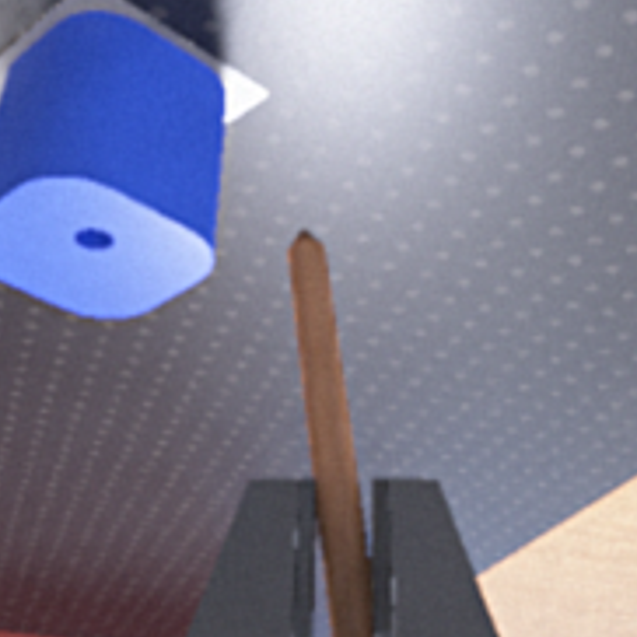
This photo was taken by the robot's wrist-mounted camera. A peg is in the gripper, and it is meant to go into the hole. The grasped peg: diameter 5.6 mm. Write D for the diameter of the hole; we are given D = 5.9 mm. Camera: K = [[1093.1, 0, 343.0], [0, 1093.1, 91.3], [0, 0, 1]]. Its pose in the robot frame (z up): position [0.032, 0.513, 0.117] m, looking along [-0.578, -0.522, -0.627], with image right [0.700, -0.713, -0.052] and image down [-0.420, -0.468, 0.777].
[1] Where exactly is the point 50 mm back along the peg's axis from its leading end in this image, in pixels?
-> [350, 592]
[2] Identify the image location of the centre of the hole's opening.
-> [94, 239]
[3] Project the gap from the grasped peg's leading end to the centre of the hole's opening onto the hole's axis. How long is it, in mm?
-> 1.5 mm
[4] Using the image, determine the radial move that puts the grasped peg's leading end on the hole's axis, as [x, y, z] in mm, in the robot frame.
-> [-24.8, 19.2, 1.8]
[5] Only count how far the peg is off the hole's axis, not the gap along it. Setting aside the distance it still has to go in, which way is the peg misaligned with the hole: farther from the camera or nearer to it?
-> Nearer
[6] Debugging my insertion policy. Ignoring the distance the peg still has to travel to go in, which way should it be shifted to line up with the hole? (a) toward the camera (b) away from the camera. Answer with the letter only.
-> b
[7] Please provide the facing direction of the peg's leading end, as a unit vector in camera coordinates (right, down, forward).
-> [-0.13, -0.74, 0.66]
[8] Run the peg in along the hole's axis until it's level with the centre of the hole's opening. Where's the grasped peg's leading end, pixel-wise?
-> [304, 223]
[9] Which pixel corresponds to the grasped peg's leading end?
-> [303, 231]
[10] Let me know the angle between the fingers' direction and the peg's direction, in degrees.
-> 19.1°
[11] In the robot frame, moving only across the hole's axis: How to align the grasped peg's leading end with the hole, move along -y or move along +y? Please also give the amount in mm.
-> +y, 19.2 mm
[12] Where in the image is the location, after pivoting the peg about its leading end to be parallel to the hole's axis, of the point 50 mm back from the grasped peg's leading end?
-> [293, 596]
